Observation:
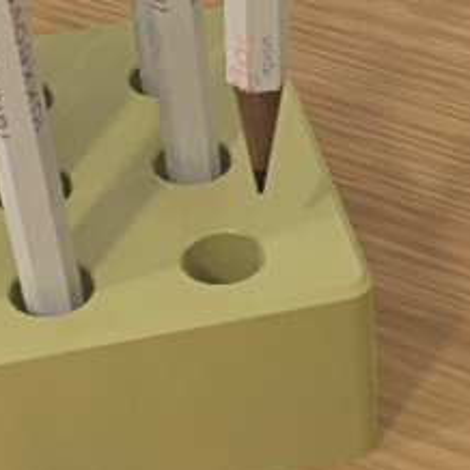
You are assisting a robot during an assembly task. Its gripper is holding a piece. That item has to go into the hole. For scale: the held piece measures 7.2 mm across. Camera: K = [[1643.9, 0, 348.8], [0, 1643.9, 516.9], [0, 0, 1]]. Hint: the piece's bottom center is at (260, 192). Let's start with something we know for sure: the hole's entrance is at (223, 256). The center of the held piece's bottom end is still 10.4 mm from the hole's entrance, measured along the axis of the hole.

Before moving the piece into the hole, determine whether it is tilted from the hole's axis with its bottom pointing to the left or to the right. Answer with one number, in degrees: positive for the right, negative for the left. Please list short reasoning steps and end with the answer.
Bottom at (260, 192)
20 mm back along its center line: (257, 40)
If it were straight, that would be at (246, 43)
The difference has a component of 10.8 px to the right
At about 9.0 px/mm, that's 10.8 / 9.0 = 1.2 mm
Its back end leans asin(1.2 / 20) = 3° that way, so its bottom points to the left
Answer: -3
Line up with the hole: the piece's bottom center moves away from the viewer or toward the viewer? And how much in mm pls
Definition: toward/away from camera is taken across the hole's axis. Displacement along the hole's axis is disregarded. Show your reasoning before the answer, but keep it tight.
Bottom at (260, 192), hole at (223, 256)
Gap along the axis ≈ 10.4 mm
Pushed straight in, it lands at (266, 261)
Its miss has a component of 9.3 px toward the viewer
Scale that way ≈ 4.98 px/mm
Offset = 9.3 / 4.98 = 1.9 mm
Answer: 1.9 mm away
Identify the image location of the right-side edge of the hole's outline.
(264, 252)
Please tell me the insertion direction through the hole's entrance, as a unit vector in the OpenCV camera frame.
[0.04, 0.68, 0.73]
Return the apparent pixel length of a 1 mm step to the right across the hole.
8.0
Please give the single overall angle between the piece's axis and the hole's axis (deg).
4
